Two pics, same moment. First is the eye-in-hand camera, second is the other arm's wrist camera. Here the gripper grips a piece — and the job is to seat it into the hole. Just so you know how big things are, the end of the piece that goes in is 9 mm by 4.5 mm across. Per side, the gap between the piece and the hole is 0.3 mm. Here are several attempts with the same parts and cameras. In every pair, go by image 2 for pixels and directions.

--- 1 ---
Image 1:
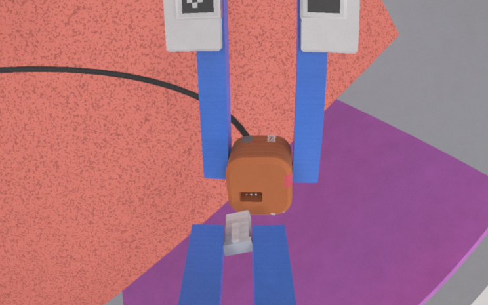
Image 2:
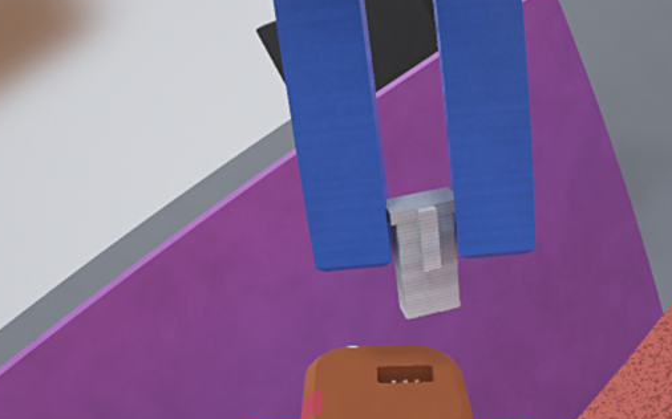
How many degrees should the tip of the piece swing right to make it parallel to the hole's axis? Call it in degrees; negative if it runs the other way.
-6
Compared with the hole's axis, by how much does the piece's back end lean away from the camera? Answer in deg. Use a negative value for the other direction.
-4
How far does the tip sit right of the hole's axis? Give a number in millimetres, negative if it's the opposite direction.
3.7
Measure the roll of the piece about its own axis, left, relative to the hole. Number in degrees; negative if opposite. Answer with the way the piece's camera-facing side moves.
-12
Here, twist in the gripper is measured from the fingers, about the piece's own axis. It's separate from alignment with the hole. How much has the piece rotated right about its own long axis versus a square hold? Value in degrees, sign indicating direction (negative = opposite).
16
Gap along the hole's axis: 12.9 mm

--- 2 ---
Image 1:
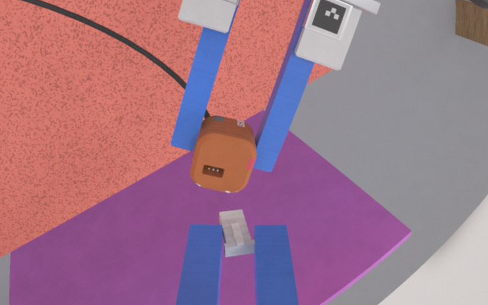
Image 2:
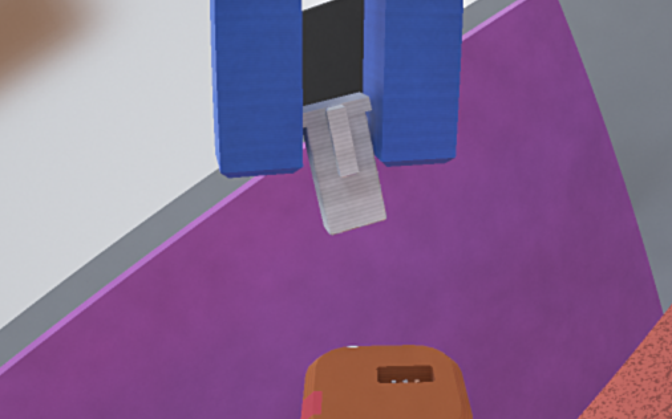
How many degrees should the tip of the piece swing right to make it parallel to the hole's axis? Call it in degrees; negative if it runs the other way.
-10
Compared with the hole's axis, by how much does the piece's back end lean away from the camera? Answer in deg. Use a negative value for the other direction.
-1
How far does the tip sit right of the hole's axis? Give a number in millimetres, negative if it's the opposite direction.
-8.0
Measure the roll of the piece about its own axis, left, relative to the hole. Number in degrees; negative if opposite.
-15
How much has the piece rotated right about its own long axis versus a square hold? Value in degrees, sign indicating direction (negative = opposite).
0
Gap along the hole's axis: 27.4 mm

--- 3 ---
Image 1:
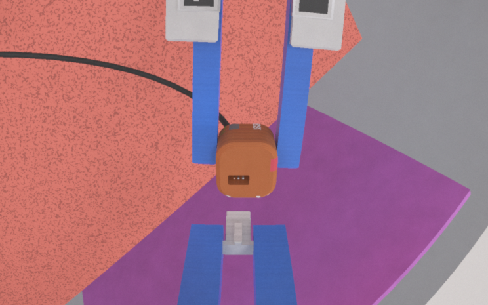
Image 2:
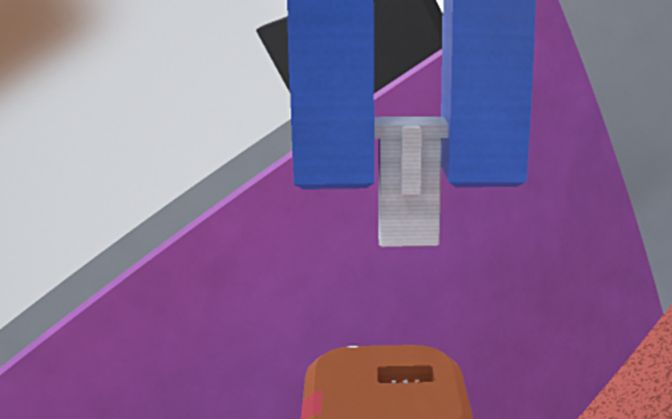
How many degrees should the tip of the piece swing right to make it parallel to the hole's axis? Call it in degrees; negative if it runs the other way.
0
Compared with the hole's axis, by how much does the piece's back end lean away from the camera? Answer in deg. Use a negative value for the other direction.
0
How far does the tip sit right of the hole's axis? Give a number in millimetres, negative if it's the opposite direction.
0.0
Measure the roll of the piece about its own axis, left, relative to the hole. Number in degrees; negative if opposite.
0
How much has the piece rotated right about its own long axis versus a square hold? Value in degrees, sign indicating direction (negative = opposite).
0
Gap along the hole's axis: 24.4 mm

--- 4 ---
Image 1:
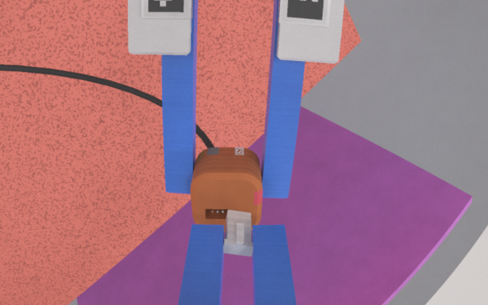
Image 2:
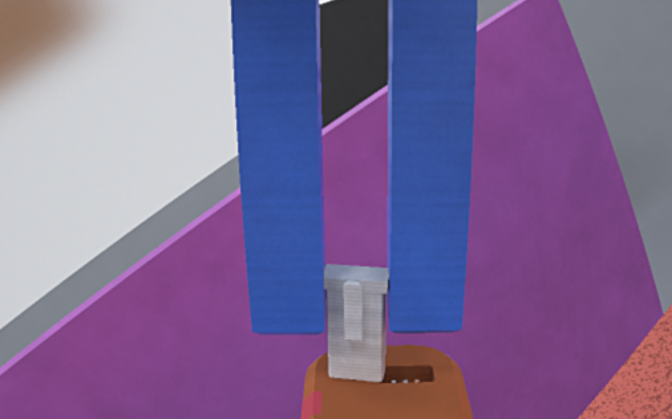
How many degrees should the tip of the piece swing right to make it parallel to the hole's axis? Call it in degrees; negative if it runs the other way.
0
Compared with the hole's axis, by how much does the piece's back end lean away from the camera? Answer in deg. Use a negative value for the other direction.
0
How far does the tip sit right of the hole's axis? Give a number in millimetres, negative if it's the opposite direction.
-8.1
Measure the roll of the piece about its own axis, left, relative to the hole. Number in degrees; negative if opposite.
10
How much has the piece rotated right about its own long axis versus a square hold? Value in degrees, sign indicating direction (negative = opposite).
-10
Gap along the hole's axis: 0.2 mm

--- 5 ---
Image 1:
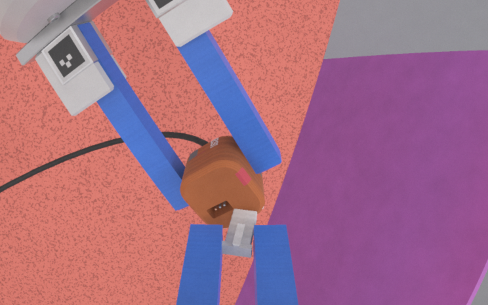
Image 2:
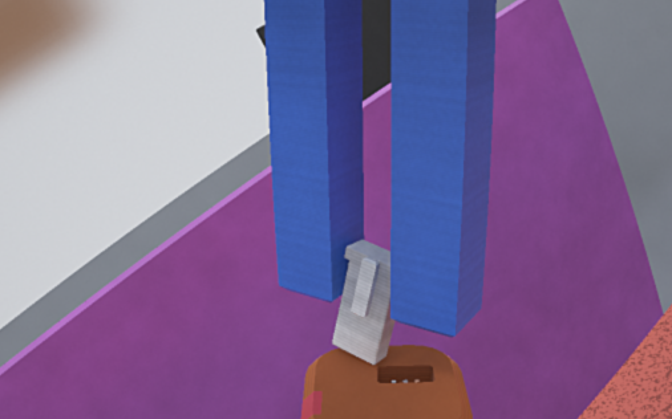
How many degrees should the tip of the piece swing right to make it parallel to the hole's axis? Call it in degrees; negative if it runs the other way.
12
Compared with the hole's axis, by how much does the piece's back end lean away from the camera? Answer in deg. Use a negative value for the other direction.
0
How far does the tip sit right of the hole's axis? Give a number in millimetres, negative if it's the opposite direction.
-8.0
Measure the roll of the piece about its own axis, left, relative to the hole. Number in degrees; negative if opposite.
33
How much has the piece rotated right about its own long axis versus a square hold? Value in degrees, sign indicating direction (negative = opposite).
1
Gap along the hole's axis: 1.1 mm

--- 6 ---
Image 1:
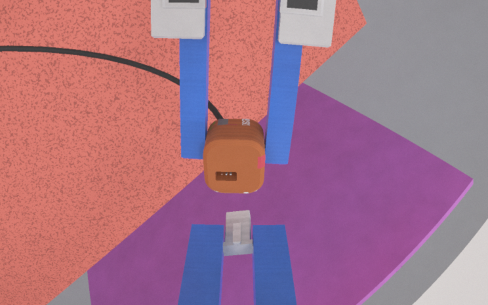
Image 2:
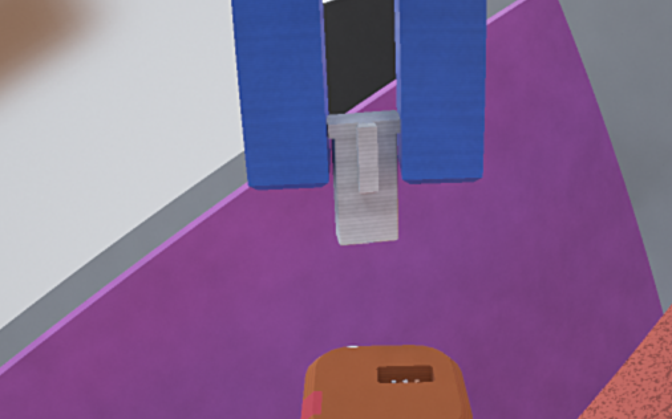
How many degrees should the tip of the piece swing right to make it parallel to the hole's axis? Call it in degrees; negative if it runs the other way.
-1
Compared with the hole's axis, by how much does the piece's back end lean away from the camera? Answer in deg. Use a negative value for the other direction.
-4
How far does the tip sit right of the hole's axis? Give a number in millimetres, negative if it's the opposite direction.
-6.3
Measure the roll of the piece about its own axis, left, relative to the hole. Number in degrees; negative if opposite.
-8
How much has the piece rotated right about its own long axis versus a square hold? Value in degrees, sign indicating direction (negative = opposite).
8
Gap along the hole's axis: 25.3 mm
